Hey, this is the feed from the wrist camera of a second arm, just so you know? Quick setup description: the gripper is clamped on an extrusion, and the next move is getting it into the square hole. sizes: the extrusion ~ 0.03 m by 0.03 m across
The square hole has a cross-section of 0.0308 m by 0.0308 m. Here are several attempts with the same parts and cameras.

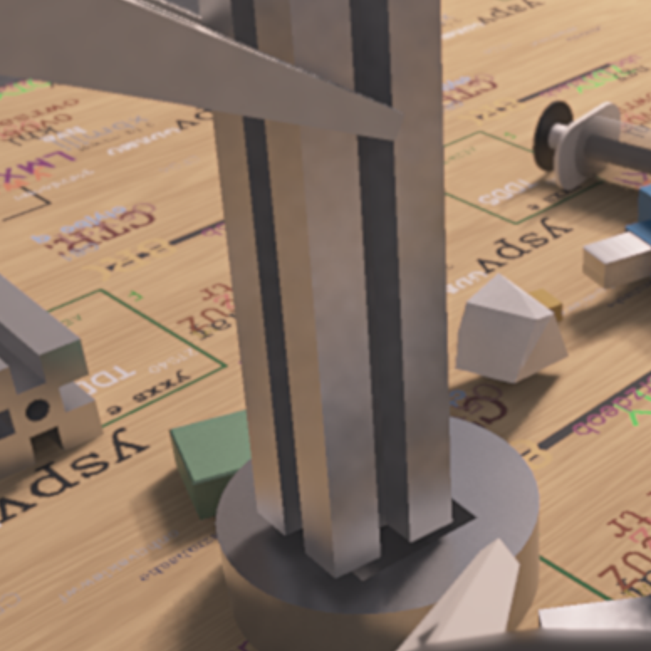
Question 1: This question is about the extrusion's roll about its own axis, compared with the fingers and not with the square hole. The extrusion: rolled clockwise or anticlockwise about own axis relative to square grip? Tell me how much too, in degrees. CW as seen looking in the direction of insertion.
0°
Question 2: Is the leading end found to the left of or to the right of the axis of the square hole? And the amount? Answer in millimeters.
5.6 mm left
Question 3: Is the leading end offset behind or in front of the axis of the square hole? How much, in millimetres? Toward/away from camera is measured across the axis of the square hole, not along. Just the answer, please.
4.0 mm in front
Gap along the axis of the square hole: 3.3 mm

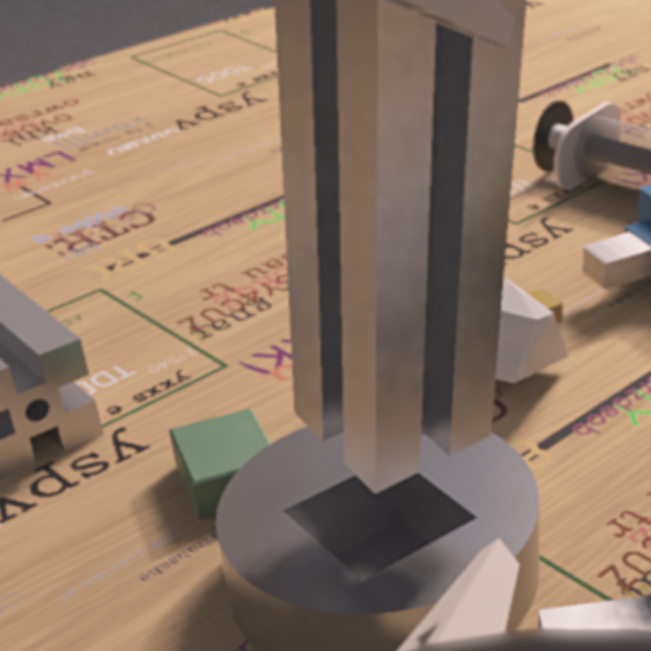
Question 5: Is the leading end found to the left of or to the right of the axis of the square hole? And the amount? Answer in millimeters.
4.5 mm right
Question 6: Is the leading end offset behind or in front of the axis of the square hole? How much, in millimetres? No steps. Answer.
3.1 mm behind
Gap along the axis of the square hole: 21.9 mm

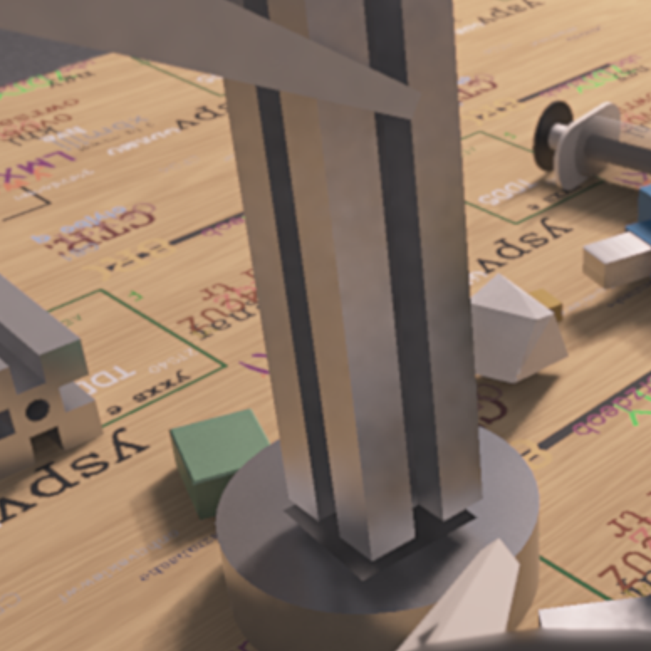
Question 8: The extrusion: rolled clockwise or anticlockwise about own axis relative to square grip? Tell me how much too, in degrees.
2° anticlockwise
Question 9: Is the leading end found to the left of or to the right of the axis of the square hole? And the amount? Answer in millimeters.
1.6 mm right
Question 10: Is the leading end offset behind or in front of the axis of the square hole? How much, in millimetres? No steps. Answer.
2.4 mm in front
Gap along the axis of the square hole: 6.0 mm

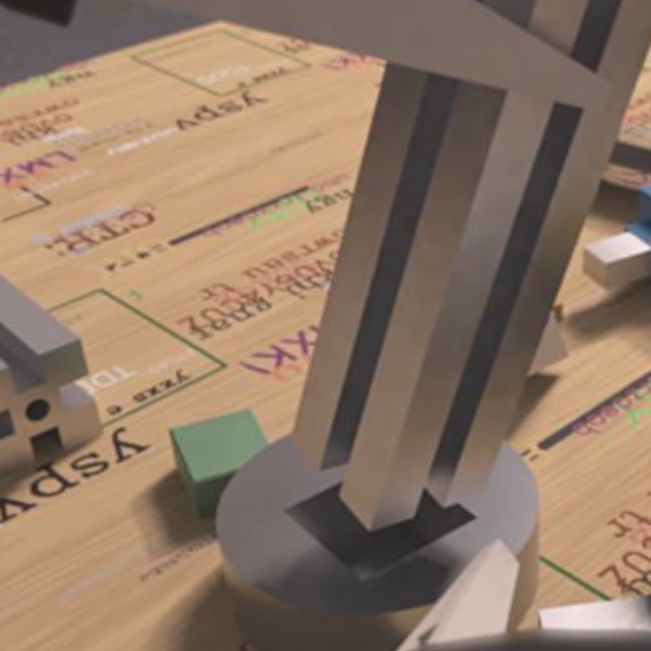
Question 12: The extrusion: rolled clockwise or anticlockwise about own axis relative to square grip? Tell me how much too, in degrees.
3° clockwise
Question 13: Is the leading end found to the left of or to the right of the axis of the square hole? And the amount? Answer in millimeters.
2.6 mm right
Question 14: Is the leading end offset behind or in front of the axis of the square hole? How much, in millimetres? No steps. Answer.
4.2 mm in front
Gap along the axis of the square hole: 16.2 mm

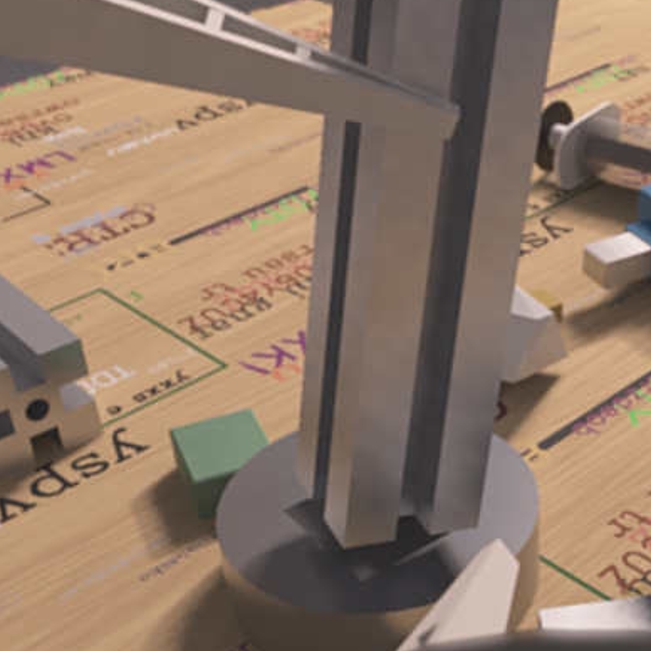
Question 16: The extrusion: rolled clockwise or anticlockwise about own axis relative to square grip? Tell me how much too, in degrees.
22° anticlockwise
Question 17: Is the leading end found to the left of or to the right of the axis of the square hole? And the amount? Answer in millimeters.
1.4 mm right
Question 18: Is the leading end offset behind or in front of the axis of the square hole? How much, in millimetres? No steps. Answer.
6.6 mm in front
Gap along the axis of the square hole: 9.1 mm

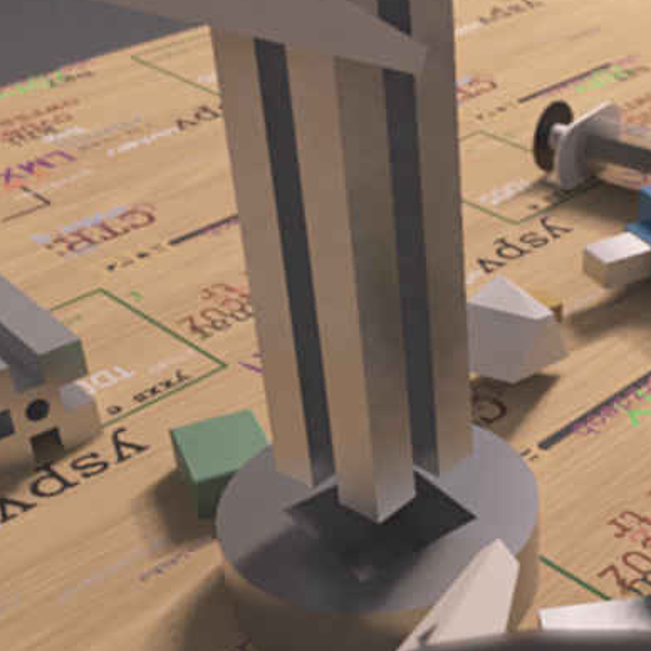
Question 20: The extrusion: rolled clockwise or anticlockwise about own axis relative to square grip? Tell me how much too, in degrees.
0°
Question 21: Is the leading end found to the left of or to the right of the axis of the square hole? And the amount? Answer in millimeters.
0.2 mm right
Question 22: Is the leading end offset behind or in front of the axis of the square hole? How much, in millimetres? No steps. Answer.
2.2 mm behind
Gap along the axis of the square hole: 13.2 mm

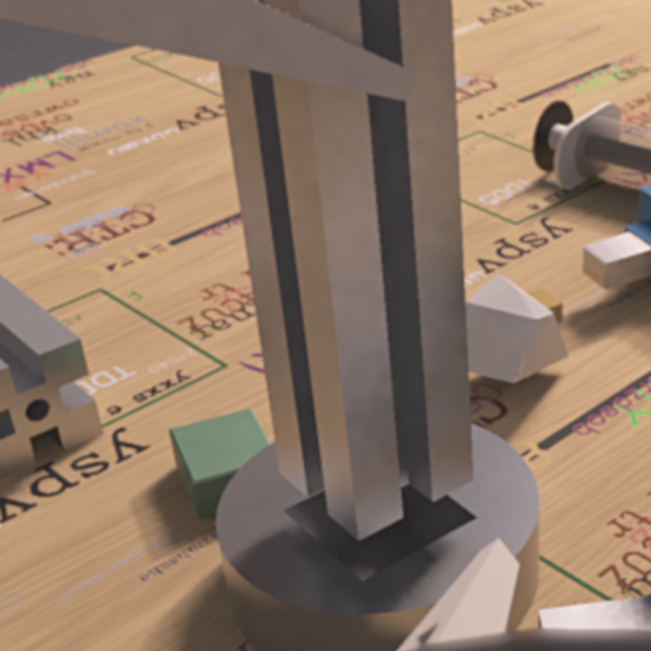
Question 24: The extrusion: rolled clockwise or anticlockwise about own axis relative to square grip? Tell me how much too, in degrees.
0°
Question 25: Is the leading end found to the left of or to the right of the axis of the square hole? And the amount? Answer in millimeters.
0.0 mm
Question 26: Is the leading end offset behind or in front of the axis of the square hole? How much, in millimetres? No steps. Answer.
0.0 mm
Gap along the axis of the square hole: 10.6 mm
